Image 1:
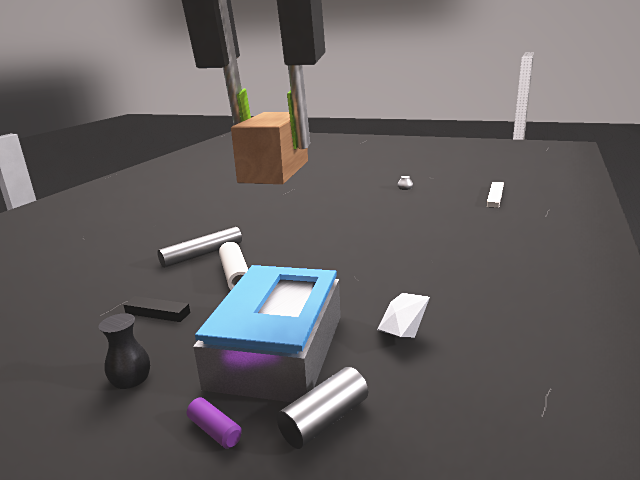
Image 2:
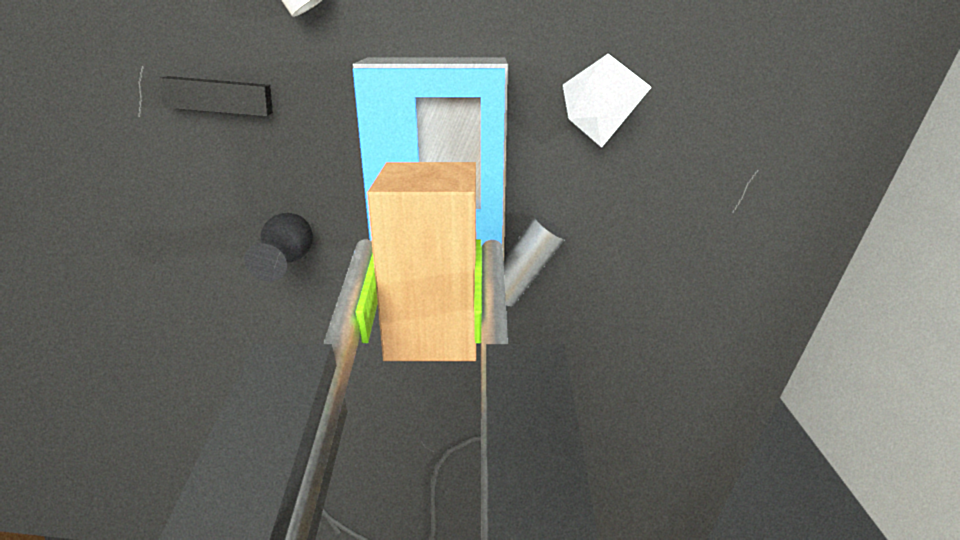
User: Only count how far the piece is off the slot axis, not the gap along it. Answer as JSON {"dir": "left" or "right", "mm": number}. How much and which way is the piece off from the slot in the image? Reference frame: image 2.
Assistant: {"dir": "right", "mm": 1.2}
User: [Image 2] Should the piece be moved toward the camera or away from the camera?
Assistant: toward the camera
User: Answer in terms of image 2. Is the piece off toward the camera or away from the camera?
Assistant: away from the camera
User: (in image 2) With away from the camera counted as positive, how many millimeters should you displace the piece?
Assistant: -4.8 mm
